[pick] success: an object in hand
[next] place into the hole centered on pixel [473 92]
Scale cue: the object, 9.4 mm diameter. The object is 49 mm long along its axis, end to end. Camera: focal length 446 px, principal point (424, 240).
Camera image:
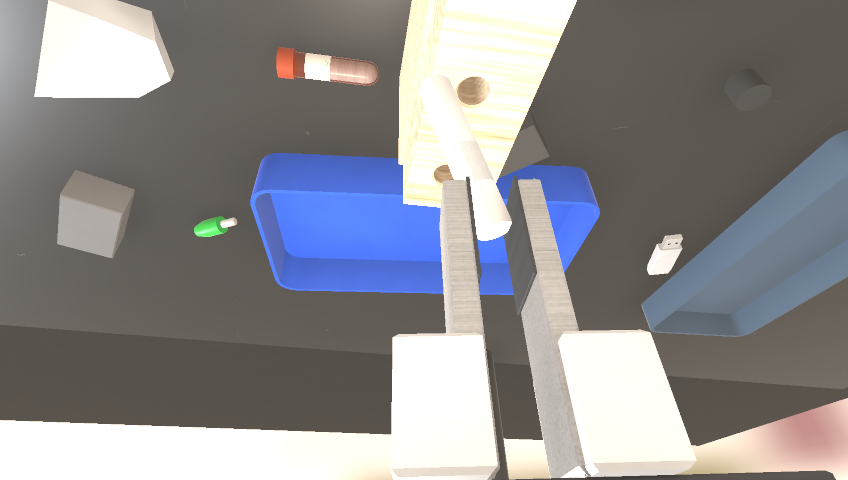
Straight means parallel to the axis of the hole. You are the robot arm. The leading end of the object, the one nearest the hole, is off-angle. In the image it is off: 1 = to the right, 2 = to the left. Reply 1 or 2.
2
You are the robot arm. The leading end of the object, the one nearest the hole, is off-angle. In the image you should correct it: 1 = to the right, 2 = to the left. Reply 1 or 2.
1
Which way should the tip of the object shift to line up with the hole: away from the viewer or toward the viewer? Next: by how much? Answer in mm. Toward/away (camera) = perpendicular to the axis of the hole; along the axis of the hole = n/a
8.3 mm away
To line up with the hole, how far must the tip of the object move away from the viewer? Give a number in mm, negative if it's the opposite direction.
+8.3
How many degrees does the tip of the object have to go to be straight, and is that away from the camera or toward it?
14°, away from the camera
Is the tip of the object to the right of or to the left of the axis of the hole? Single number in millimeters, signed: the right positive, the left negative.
-11.5
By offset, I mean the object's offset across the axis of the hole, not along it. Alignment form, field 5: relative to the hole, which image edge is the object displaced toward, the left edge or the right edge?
Left edge
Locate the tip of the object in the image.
(434, 85)
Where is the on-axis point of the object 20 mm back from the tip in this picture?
(456, 138)
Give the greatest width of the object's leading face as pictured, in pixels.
29
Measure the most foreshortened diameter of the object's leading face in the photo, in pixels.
20
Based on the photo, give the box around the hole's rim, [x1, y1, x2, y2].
[457, 77, 490, 106]
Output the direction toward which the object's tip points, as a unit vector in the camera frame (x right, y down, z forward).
[-0.30, -0.87, 0.41]
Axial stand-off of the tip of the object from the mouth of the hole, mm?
5.5 mm
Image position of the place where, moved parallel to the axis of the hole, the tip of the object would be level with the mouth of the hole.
(433, 74)
